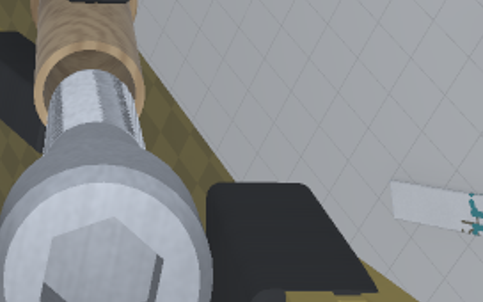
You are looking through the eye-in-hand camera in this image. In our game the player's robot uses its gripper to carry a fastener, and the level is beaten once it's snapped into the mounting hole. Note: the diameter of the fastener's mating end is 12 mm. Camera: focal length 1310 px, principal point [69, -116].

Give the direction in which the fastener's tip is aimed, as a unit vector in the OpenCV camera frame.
[0.01, -0.02, 1.00]

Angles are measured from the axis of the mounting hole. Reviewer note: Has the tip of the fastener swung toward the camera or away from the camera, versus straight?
The tip has swung 10.4° away from the camera.

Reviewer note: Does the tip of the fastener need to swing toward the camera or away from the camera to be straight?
The tip needs to swing 10.4° toward the camera.

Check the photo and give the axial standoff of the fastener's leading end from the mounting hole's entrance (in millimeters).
6

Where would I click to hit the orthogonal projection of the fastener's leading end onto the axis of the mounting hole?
[90, 109]

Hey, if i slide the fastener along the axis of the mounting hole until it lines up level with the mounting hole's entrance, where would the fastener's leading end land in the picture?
[90, 94]

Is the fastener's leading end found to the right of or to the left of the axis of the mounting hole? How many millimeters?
0 mm

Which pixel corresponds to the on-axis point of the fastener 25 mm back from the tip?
[94, 151]

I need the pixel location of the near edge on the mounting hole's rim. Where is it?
[86, 49]

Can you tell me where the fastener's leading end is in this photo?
[91, 110]

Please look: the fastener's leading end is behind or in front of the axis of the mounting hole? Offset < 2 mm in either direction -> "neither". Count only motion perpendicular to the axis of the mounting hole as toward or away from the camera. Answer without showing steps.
neither

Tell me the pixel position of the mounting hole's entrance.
[89, 94]

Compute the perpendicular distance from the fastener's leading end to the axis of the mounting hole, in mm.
0
